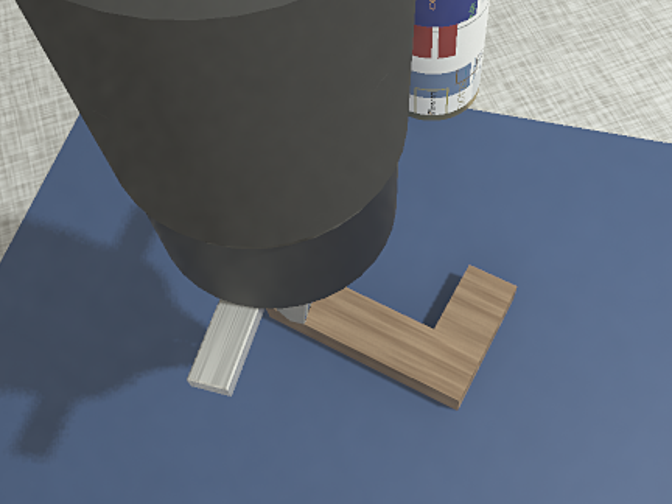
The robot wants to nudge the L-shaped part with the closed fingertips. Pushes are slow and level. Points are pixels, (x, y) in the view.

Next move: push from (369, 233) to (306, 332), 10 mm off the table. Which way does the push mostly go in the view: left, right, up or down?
down

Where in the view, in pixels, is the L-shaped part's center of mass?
(401, 328)

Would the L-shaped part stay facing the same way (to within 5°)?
No.
